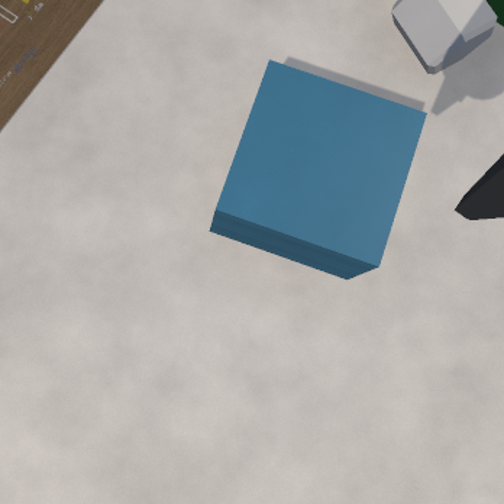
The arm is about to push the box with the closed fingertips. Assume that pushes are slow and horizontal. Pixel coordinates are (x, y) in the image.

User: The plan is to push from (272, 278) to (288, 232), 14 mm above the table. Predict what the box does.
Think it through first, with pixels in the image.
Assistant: In the image, it goes mostly up.
The center of mass is at (310, 176). Projected to the push's height, it's at (305, 182).
The push's line passes through the center of mass.
Pushing up, through the center of mass, slides it with almost no turn.
Answer: It slides along with almost no turn.
